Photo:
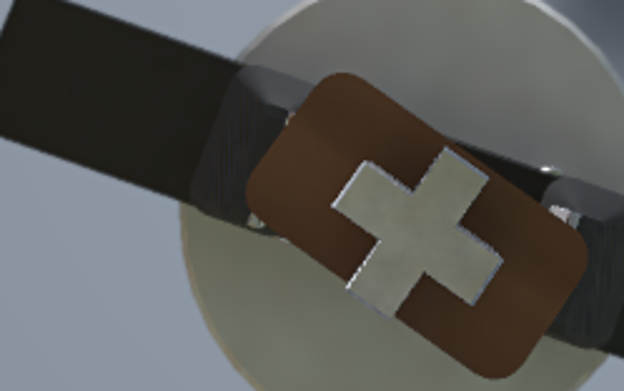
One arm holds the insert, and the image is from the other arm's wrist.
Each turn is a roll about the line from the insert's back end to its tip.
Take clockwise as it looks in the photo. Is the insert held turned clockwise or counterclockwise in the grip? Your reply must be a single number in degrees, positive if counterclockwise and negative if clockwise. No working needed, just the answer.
-15

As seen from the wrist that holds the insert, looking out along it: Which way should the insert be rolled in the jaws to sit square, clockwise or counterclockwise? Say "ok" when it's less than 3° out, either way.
clockwise

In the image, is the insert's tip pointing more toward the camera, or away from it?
toward
